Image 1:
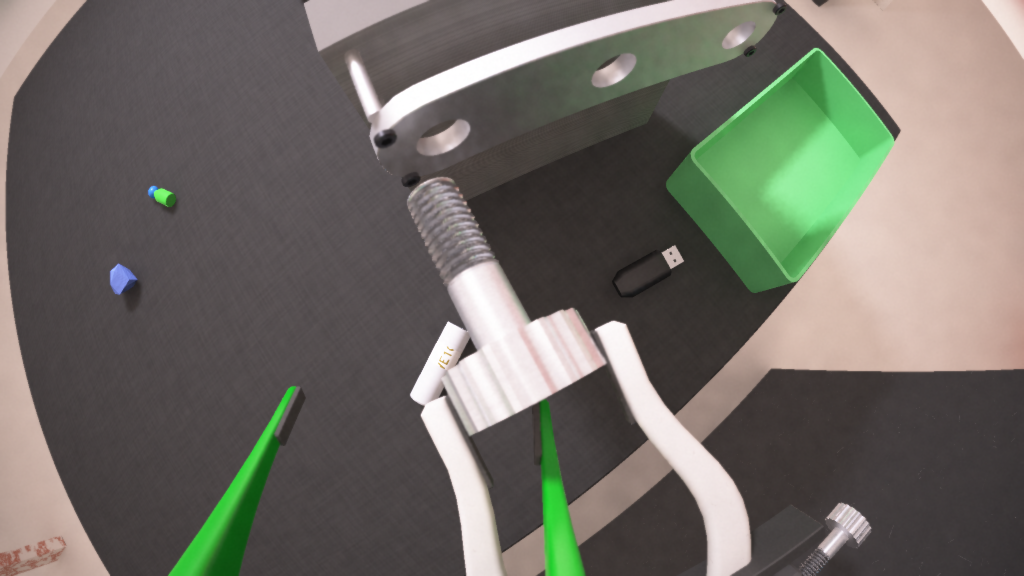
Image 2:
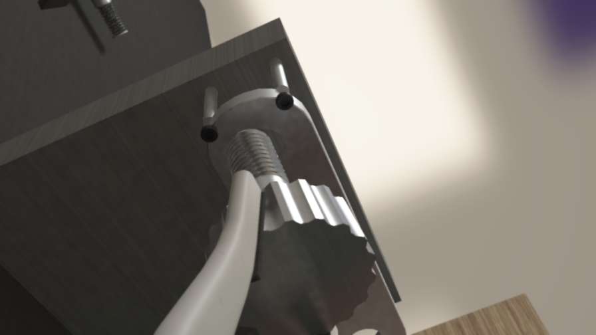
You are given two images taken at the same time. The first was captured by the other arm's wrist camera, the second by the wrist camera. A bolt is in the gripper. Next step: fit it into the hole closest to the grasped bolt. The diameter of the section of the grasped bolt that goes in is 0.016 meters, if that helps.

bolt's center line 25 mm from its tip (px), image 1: (467, 265)
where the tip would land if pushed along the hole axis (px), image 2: (247, 129)
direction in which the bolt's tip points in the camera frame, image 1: [-0.46, -0.85, 0.26]
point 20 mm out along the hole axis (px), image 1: (470, 192)

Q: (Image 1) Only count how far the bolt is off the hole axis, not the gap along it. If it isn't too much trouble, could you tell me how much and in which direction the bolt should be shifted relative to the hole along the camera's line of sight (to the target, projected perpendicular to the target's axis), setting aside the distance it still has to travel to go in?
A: 1.6 mm toward the camera

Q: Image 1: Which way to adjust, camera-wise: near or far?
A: Near.
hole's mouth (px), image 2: (263, 149)
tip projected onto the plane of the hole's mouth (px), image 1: (413, 155)

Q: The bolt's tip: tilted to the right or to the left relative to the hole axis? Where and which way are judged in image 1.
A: left
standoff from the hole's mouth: 14.3 mm
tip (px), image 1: (430, 193)
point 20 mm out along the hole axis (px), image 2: (267, 180)
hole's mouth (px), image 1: (443, 138)
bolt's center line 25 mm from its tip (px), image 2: (263, 190)

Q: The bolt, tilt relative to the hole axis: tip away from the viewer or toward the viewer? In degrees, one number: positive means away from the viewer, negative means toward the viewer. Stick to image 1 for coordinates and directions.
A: +7

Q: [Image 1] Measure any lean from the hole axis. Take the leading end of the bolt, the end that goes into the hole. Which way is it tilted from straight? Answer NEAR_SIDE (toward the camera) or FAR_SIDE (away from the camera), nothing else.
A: FAR_SIDE

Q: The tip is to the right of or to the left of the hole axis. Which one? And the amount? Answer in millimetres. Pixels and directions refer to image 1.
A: 10.4 mm left
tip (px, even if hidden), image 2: (249, 149)
